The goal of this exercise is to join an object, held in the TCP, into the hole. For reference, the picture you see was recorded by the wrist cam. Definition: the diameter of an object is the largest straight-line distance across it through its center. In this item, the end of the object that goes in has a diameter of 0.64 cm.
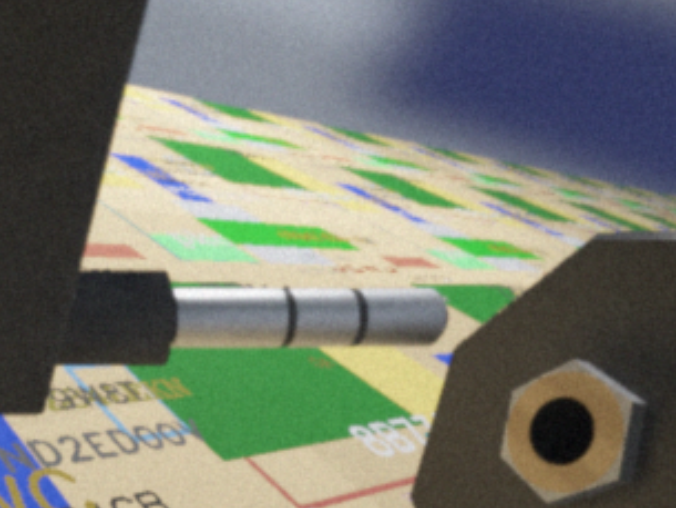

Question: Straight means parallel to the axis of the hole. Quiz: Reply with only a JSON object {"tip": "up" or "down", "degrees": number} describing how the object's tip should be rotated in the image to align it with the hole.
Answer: {"tip": "down", "degrees": 12}

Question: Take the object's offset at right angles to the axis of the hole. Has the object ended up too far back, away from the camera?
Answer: Yes

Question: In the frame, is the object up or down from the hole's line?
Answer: It's up from the line in the frame.

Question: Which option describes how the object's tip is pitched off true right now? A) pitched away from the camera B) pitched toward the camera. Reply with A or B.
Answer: B

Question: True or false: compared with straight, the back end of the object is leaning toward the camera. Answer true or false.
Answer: false

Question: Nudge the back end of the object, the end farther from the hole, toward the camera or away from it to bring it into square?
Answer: Toward the camera
